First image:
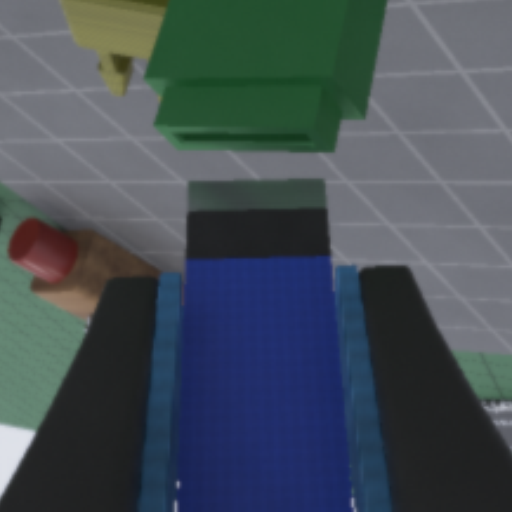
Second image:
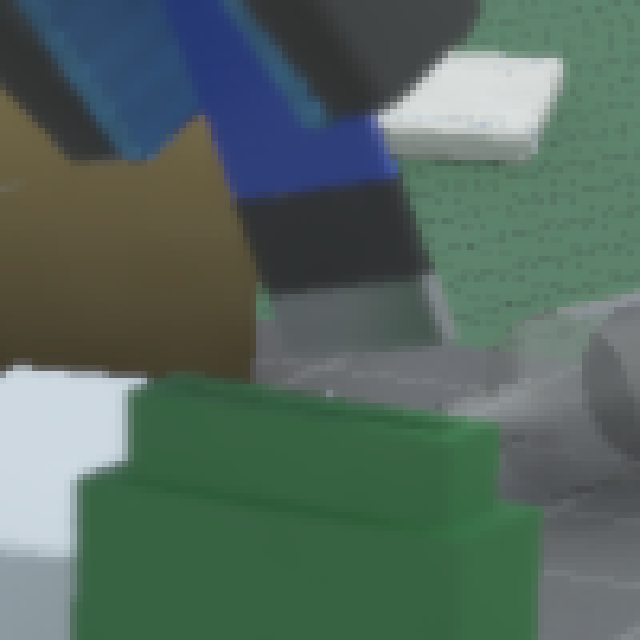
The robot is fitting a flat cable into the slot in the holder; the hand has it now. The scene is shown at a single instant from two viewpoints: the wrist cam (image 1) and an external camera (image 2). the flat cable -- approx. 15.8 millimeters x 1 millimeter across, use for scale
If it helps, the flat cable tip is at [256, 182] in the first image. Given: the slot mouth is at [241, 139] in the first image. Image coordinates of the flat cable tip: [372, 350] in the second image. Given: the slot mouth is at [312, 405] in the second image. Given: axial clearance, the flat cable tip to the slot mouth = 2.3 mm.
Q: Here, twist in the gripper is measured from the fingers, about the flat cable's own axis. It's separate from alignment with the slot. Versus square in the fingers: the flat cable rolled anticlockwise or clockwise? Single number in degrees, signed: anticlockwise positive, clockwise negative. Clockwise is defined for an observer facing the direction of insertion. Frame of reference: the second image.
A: -2
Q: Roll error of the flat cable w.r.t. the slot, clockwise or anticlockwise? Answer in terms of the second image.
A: Clockwise
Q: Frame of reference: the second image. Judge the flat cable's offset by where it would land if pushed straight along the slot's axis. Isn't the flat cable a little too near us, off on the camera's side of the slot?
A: No
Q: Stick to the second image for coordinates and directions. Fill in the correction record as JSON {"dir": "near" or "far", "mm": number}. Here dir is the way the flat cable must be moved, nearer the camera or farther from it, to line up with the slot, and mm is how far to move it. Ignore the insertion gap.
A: {"dir": "near", "mm": 5}
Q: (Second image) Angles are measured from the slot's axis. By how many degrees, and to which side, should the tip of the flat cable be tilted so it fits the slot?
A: 22° to the left
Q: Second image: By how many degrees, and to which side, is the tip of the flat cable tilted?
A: 22° to the right
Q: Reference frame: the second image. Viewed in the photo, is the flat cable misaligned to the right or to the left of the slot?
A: Right
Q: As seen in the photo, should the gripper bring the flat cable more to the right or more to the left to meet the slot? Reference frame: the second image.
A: It should bring it more to the left.
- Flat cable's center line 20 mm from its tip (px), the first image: [260, 348]
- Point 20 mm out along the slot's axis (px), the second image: [326, 54]
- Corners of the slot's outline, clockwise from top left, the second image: [171, 388], [191, 381], [455, 423], [437, 430]
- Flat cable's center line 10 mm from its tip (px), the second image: [314, 187]
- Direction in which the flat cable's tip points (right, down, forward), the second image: [0.32, 0.92, 0.23]
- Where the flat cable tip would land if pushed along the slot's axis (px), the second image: [371, 388]
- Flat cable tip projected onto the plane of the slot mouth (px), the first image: [261, 163]
